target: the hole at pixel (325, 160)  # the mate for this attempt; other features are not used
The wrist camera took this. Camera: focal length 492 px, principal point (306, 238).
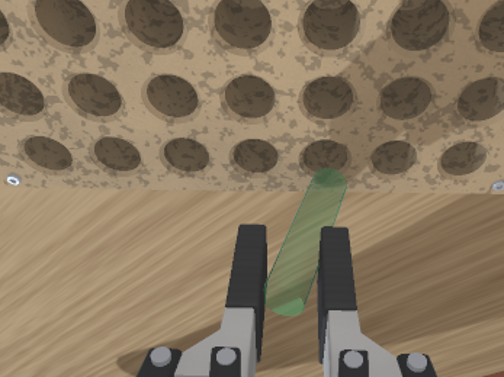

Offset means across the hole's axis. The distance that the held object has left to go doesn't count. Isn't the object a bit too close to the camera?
No

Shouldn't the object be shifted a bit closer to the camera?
Yes

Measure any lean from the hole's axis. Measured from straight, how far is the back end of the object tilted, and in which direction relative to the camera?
7°, toward the camera

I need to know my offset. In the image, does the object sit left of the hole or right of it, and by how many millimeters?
Right of it, 1.9 mm

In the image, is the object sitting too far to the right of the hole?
Yes

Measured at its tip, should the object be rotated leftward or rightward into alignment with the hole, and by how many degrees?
Leftward, 15°

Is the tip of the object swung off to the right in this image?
Yes.

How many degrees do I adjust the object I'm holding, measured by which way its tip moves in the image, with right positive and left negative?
-15°
